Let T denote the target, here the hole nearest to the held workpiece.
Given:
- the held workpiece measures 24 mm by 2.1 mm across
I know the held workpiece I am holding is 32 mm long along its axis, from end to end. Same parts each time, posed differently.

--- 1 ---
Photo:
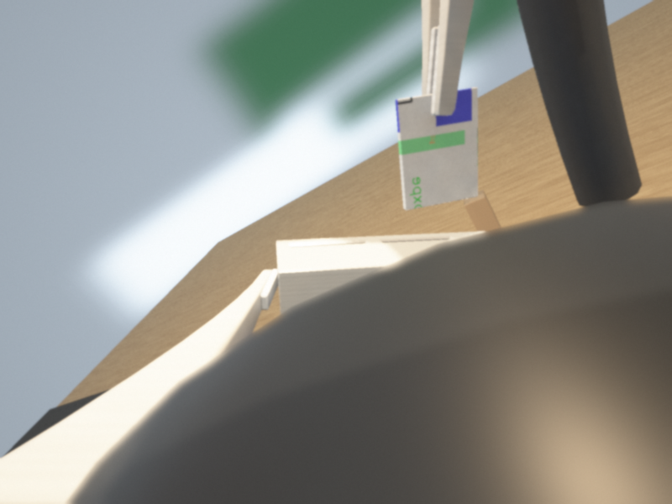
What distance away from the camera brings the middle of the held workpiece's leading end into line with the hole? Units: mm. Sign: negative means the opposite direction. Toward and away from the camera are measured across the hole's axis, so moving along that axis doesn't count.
1.6
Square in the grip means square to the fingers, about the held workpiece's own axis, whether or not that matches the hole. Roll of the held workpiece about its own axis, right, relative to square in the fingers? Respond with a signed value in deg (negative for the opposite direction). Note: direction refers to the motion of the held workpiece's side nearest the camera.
0

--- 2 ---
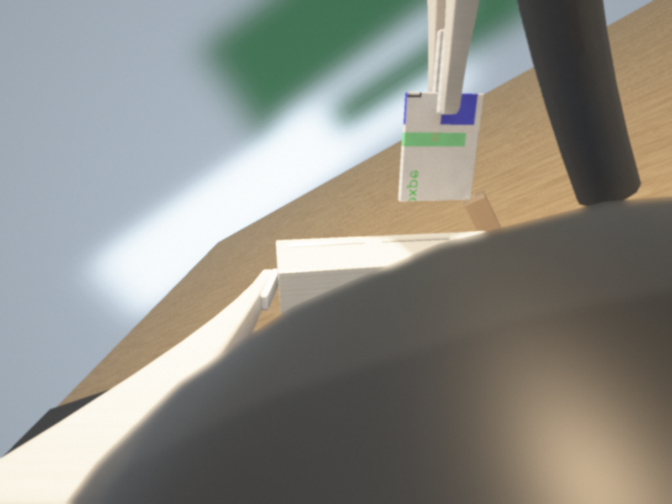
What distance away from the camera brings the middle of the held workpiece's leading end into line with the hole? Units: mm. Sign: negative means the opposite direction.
-2.0
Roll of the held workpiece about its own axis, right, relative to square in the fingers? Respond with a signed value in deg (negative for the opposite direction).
0

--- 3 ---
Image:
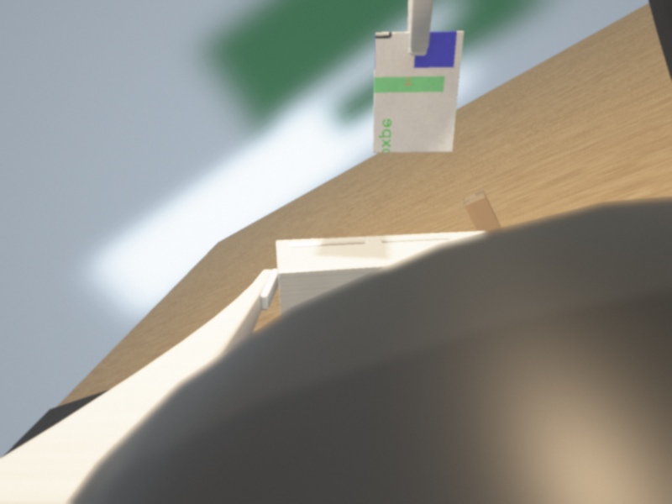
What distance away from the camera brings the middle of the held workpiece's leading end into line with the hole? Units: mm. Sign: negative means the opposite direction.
1.8
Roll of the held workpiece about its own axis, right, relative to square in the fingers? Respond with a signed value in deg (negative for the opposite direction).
4

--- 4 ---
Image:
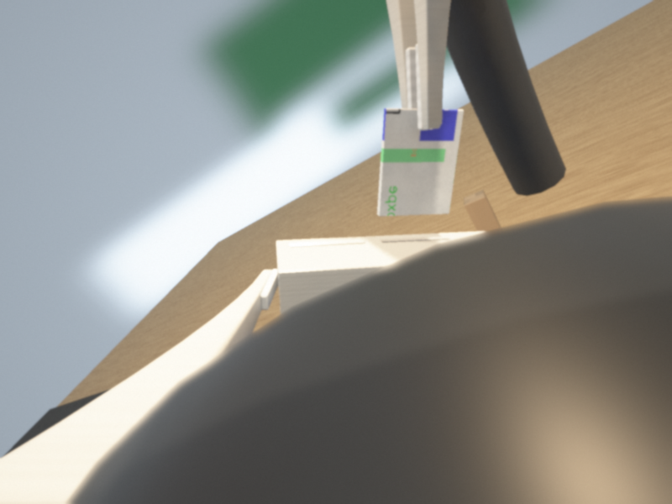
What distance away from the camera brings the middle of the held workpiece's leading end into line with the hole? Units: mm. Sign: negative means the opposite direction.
0.7
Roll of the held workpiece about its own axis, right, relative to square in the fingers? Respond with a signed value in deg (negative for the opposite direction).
-10

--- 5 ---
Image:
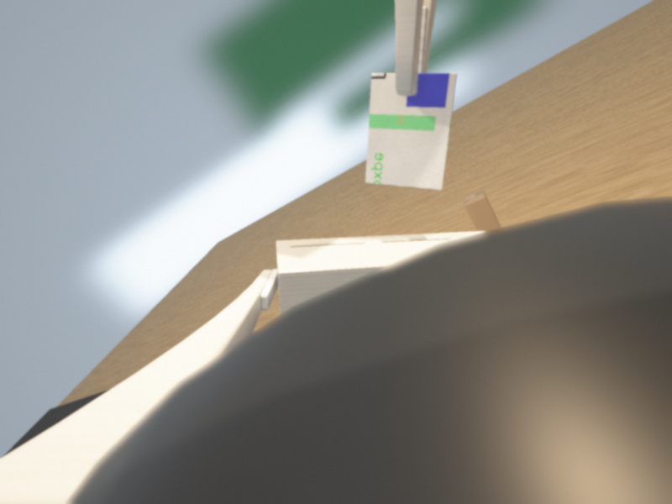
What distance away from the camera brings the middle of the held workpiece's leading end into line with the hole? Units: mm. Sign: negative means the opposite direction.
2.5
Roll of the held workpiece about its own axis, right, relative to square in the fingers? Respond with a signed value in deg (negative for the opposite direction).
8

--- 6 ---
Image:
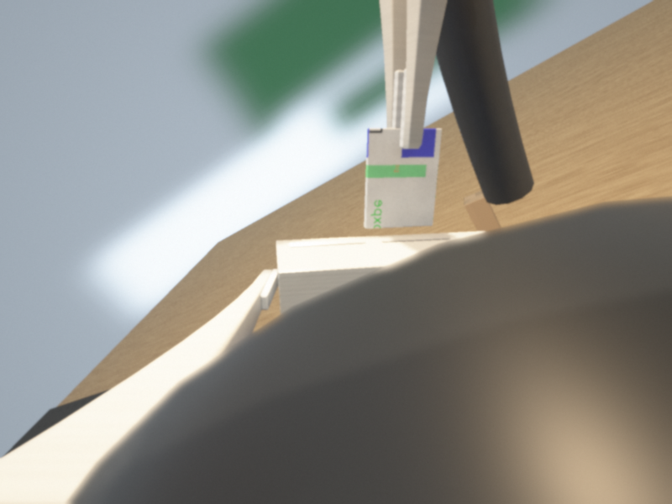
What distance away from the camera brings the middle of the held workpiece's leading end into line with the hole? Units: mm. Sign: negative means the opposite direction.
-3.5
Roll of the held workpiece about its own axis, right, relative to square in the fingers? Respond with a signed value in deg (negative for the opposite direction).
-13

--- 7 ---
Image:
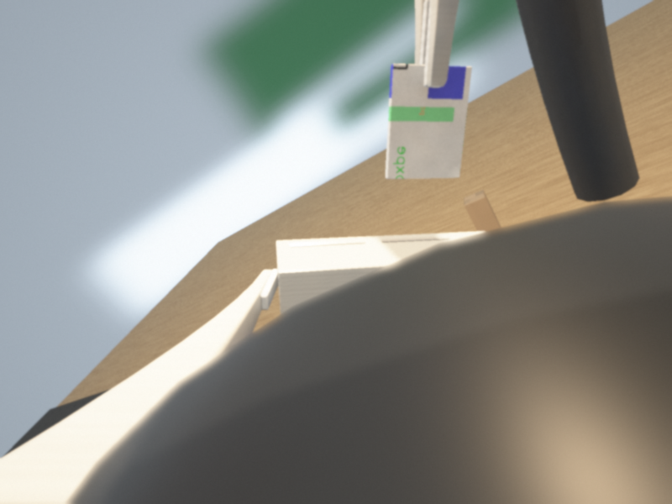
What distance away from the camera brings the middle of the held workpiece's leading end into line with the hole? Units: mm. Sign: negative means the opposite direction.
0.0
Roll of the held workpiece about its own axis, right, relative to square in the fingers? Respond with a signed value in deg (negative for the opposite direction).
0

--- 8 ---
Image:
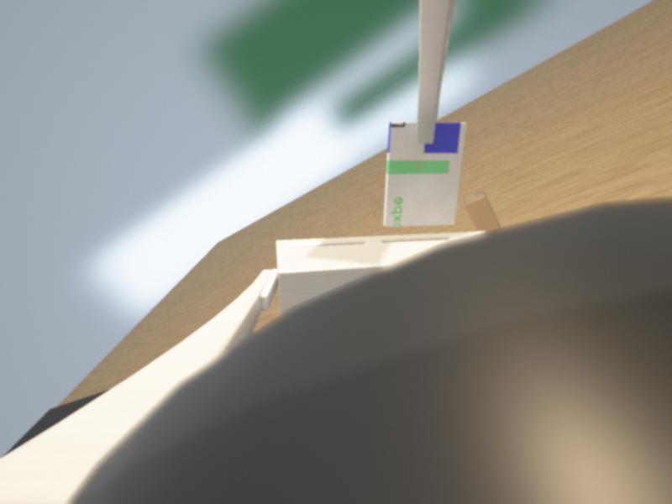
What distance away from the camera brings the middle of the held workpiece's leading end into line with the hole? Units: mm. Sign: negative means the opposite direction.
0.0
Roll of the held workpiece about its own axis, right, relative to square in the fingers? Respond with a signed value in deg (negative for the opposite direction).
27
